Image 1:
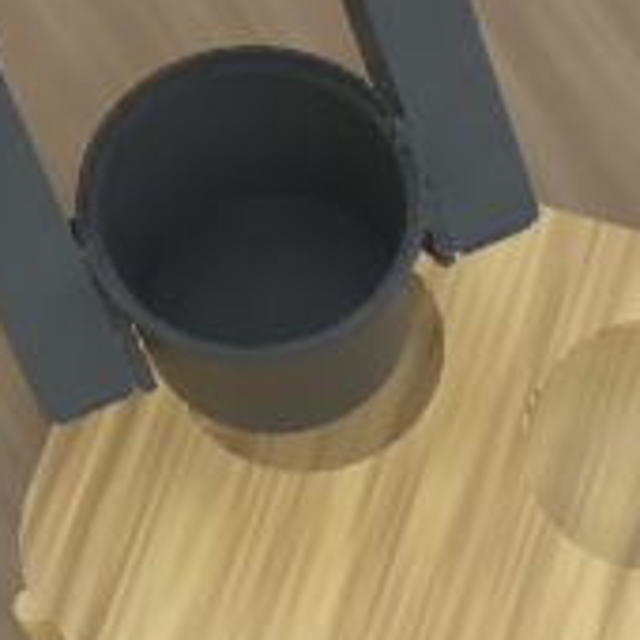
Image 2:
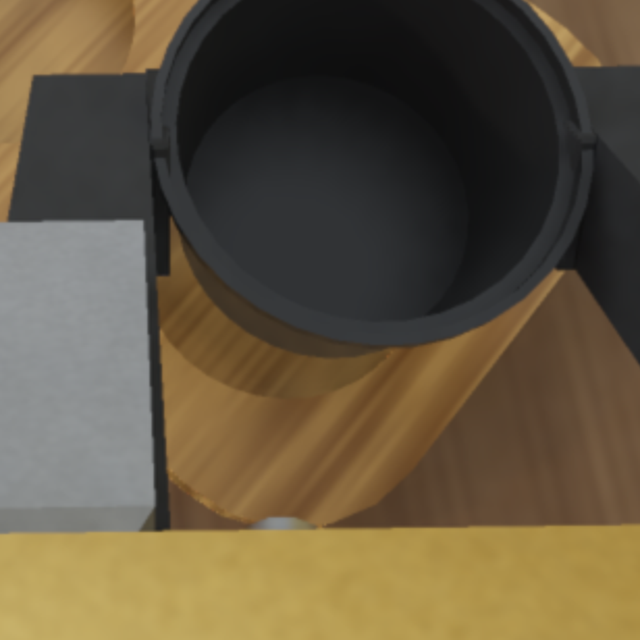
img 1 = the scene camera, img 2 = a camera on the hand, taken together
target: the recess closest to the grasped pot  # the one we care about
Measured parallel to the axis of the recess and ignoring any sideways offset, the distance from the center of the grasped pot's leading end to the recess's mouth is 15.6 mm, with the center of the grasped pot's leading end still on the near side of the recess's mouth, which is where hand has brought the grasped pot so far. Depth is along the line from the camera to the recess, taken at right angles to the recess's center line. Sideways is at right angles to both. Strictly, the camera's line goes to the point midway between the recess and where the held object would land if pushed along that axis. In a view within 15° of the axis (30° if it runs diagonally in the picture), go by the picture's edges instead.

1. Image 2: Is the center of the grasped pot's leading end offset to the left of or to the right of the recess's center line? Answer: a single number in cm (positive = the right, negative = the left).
0.2
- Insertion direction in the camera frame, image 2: [0.00, 0.35, 0.94]
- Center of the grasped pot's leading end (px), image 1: (276, 311)
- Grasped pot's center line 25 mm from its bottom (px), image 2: (363, 138)
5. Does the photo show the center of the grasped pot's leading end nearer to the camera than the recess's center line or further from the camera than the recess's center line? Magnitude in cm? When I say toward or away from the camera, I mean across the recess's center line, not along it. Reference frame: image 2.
Further, 0.3 cm
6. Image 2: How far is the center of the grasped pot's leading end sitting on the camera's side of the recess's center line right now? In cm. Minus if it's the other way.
-0.3
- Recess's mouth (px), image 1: (308, 346)
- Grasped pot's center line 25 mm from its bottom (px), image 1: (255, 214)
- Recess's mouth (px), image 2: (280, 250)
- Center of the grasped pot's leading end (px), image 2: (324, 208)
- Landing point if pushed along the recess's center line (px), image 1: (290, 364)
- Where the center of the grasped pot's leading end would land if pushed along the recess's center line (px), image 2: (304, 239)
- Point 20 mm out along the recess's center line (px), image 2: (303, 210)
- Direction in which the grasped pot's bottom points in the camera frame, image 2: [0.01, 0.36, 0.93]
